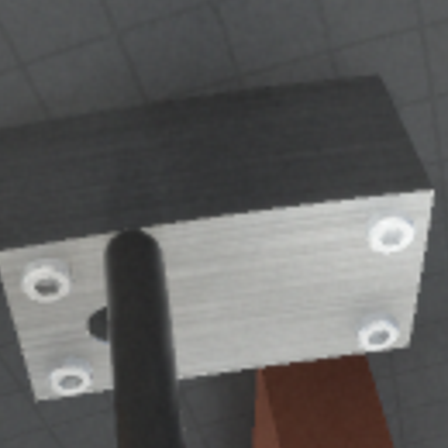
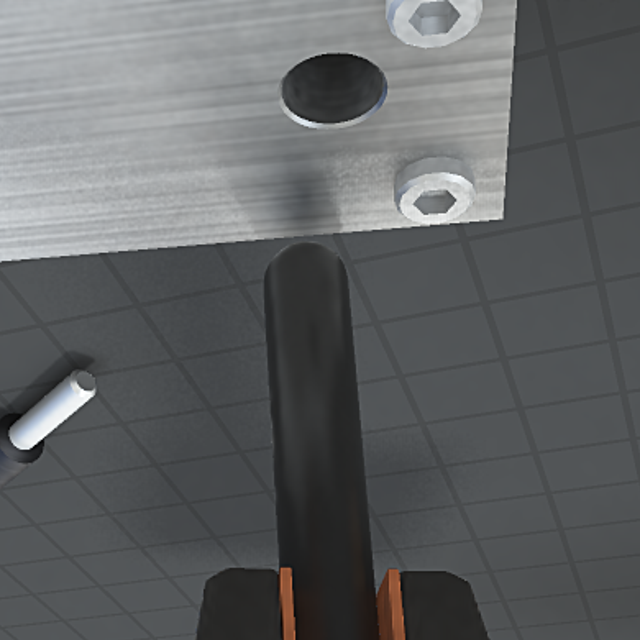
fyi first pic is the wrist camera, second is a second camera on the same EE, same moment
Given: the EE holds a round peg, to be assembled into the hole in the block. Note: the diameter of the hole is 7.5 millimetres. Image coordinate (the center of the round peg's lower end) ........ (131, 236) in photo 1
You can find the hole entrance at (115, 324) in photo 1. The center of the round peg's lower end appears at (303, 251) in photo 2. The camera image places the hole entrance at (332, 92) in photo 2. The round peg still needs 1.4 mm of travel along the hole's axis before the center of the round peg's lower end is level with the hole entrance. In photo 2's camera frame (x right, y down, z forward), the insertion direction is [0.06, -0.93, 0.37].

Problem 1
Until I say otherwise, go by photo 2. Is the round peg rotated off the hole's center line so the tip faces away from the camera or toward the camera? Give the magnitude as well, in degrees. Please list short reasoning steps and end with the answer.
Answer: Tip at (303, 251)
30 mm back along its center line: (325, 564)
If it were straight, that would be at (302, 576)
The difference has a component of 10.2 px toward the camera
At about 5.3 px/mm, that's 10.2 / 5.3 = 1.9 mm
Its back end leans asin(1.9 / 30) = 4° that way, so its tip points away from the camera
=> away, 4°
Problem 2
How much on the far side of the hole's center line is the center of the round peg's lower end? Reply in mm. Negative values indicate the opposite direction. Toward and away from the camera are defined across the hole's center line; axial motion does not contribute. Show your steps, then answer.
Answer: Photo 2: tip at (303, 251), hole at (332, 92)
Photo 1: tip at (131, 236), hole at (115, 324)
Let g be the gap along the axis, d the offset away from photo 2's camera, and s the offset to the right in photo 2
s ≈ -2.3 mm
In photo 2 it looks 12.6 mm out along the axis: 0.75 g + 0.66 d + 0.01 s = 12.6
In photo 1 it looks -10.0 mm out along the axis: 0.77 g - 0.64 d - 0.04 s = -10.0
Solving: g = 1.4 mm, d = 17.5 mm
=> 17.5
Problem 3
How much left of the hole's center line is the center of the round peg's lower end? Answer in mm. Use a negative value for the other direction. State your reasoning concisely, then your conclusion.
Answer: Tip at (303, 251), hole at (332, 92)
Gap along the axis ≈ 1.4 mm
Pushed straight in, it lands at (303, 237)
Its miss has a component of 29.2 px left
Scale that way ≈ 12.75 px/mm
Offset = 29.2 / 12.75 = 2.3 mm
=> 2.3
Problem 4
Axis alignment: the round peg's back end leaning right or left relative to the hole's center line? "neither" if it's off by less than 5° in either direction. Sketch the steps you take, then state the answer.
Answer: Tip at (303, 251)
30 mm back along its center line: (325, 564)
If it were straight, that would be at (302, 576)
The difference has a component of 23.7 px right
At about 13.2 px/mm, that's 23.7 / 13.2 = 1.8 mm
Its back end leans asin(1.8 / 30) = 3° that way, so its tip points left
=> neither
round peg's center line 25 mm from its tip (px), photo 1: (148, 417)
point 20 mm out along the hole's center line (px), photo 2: (333, 323)
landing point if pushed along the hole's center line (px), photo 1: (129, 228)
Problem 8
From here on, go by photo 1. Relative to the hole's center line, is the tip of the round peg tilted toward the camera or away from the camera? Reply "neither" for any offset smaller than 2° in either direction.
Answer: toward
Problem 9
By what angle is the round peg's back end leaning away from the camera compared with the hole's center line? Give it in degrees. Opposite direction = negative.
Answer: 3
